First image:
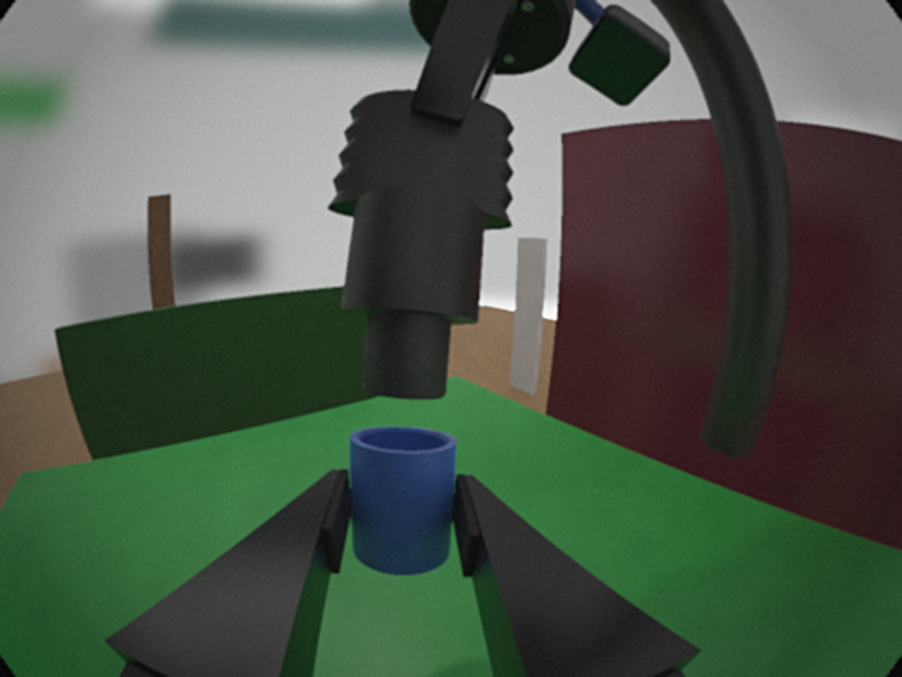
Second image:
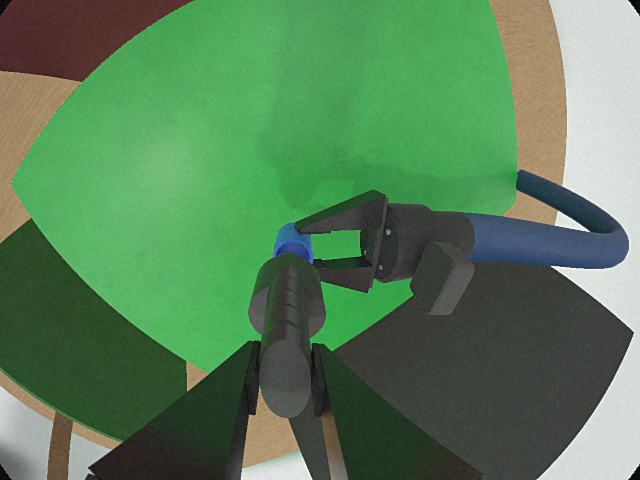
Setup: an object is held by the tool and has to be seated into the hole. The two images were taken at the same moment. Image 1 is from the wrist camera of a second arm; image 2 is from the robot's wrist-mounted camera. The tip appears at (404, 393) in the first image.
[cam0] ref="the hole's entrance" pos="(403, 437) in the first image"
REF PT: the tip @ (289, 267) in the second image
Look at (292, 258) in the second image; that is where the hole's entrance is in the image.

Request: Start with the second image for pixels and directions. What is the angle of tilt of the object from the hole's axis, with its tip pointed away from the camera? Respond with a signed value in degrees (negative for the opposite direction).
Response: 1
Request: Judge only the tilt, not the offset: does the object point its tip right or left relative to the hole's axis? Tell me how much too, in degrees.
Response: Left, 1°
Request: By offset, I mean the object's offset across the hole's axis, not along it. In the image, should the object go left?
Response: No
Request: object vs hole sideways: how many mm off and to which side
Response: 2 mm, left
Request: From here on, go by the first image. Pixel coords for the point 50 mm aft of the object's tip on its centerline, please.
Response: (418, 225)
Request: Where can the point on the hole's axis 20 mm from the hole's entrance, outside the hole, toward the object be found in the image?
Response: (406, 368)
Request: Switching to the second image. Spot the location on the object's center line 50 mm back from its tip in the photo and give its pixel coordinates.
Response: (287, 312)
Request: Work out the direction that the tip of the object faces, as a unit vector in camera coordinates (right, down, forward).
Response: [-0.09, -0.37, 0.92]
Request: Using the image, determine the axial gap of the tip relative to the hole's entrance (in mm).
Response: 13 mm
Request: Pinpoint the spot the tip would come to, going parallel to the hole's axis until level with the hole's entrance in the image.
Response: (289, 258)
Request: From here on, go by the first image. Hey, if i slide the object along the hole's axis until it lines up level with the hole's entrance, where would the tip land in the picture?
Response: (402, 436)
